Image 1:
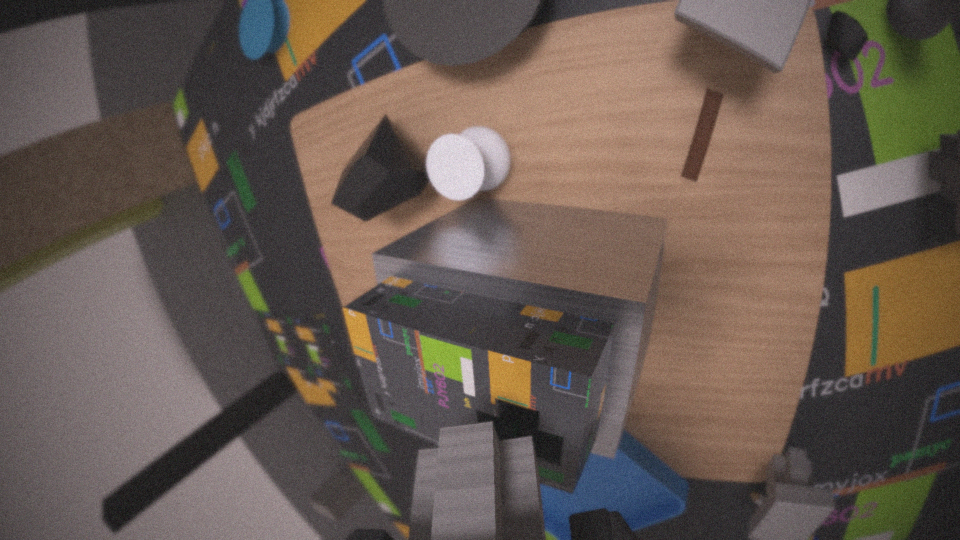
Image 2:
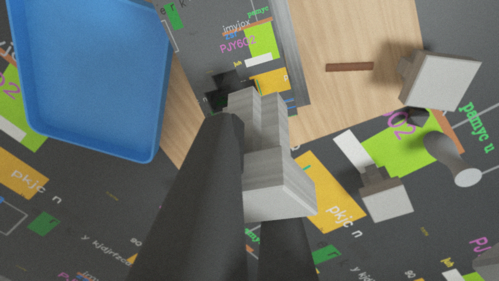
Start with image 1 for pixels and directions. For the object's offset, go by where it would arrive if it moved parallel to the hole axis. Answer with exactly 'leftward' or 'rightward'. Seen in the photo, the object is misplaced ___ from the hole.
leftward
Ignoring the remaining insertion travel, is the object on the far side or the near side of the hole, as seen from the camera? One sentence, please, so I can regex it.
It is on the near side.
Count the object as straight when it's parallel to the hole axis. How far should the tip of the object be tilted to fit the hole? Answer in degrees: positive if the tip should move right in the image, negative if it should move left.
+28.2°
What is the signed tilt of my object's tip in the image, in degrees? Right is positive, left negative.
-28.2°
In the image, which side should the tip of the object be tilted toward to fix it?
Right
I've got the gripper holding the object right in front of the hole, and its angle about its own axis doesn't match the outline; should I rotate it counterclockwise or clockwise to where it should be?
Rotate it 7.9° clockwise.
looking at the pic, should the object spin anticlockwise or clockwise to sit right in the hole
clockwise
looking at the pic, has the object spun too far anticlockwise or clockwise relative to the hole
anticlockwise
